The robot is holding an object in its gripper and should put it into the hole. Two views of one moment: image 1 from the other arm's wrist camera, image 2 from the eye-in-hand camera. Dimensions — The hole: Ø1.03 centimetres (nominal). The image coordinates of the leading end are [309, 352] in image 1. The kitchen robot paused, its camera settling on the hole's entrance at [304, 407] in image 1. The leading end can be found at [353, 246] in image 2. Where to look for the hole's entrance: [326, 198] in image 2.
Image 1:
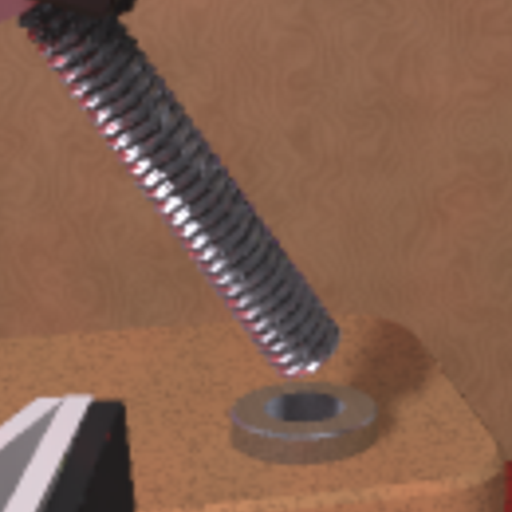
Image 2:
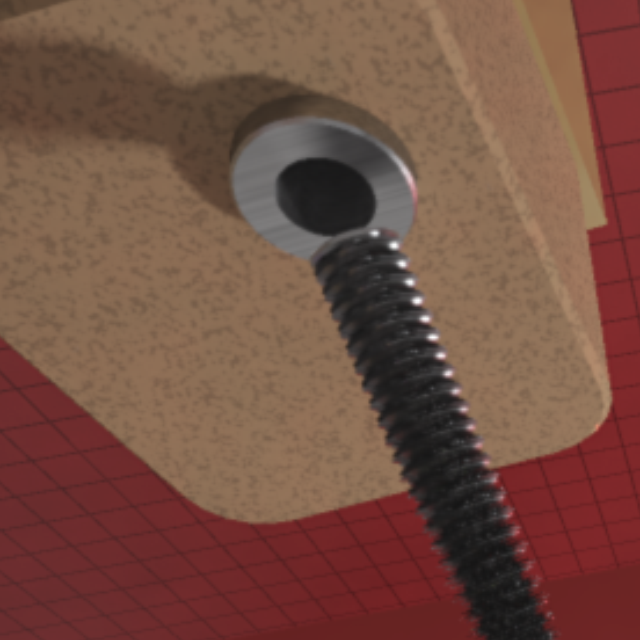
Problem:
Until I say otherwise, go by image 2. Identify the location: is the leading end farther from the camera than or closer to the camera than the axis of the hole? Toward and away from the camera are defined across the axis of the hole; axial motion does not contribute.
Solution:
Closer

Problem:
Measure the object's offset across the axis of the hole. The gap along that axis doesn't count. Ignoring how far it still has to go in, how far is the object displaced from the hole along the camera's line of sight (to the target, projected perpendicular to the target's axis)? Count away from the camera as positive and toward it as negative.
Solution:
-1 mm

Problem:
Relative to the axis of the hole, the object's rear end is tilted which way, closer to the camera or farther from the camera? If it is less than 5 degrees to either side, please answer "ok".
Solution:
Farther

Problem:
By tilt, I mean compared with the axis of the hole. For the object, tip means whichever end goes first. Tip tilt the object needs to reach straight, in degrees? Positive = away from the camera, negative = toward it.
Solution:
+27°
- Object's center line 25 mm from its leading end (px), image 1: [204, 207]
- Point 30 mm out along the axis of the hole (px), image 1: [306, 181]
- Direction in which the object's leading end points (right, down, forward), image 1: [0.45, 0.77, 0.44]
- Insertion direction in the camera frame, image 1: [-0.03, 0.98, 0.18]
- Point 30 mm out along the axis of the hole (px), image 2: [326, 416]
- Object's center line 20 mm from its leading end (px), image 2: [429, 429]
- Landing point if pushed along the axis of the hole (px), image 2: [353, 190]
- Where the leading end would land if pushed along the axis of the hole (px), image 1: [309, 415]

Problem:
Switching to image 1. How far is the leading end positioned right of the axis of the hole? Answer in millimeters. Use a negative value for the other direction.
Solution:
1

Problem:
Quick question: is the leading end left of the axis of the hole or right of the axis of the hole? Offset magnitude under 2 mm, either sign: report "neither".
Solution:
neither
